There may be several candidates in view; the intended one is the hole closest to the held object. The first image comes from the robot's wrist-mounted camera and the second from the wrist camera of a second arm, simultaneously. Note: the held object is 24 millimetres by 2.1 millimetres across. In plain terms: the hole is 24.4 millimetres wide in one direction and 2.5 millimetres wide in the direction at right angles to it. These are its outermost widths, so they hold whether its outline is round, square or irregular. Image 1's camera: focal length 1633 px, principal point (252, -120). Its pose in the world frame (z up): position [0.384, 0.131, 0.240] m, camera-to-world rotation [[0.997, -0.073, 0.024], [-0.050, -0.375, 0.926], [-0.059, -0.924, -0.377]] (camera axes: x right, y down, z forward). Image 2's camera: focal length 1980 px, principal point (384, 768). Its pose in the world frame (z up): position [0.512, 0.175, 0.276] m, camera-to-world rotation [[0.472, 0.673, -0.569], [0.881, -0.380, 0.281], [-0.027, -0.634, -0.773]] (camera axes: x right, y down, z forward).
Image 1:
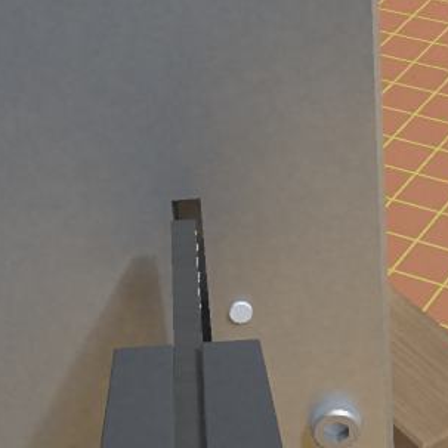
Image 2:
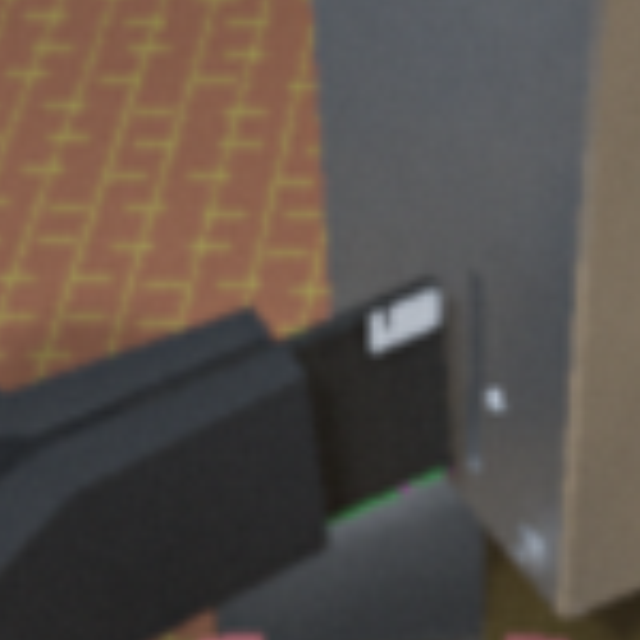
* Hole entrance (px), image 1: (195, 314)
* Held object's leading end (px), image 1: (189, 328)
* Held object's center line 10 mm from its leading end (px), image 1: (192, 410)
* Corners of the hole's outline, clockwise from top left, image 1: (171, 200), (200, 198), (218, 421), (191, 423)
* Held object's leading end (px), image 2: (443, 376)
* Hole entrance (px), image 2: (475, 376)
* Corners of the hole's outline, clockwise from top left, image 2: (469, 267), (483, 281), (480, 476), (468, 462)
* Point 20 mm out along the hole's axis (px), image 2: (294, 444)
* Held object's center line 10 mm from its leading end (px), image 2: (353, 415)
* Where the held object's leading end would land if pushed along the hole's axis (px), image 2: (472, 365)
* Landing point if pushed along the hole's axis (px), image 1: (189, 305)
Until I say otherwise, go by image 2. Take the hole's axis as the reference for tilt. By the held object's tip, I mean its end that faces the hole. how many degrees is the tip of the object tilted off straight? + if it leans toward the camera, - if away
+2.4°
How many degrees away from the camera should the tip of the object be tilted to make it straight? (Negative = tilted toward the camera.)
2.4°
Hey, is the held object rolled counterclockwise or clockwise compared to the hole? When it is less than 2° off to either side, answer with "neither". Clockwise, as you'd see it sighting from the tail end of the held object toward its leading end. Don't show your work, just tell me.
neither
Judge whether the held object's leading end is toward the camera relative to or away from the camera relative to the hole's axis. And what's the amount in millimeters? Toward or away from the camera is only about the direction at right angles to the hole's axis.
0.4 mm toward
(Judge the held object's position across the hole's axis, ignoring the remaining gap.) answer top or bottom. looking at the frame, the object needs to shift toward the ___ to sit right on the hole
bottom
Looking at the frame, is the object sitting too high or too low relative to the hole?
Too high
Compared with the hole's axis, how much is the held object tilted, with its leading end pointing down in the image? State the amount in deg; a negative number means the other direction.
-3.0
